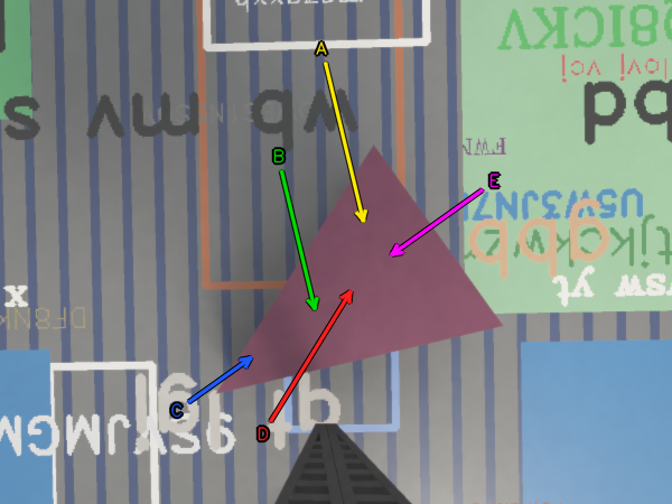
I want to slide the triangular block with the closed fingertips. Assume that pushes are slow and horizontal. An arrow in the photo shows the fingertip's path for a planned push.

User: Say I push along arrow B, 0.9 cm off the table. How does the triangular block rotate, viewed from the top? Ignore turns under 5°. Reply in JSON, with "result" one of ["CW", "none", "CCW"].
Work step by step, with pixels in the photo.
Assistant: The push goes from (281, 171) to (314, 308).
In the photo, it goes mostly down.
The center of mass is at (356, 287).
The push's line passes left of the center of mass.
Pushing down, left of the center of mass, turns it counterclockwise.
Answer: {"result": "CCW"}
